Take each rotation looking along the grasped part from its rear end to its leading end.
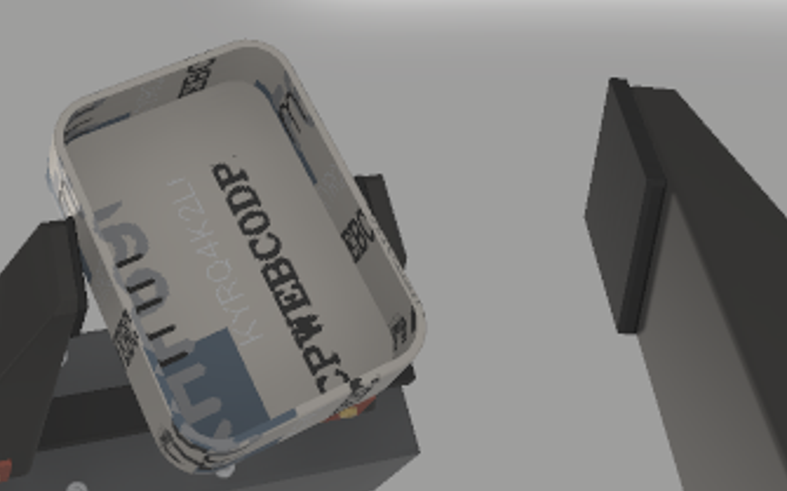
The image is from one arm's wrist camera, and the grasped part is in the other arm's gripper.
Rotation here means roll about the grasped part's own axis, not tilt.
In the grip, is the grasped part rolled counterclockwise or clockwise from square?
clockwise

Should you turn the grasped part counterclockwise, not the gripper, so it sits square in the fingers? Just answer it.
yes

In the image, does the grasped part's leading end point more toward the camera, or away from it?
toward
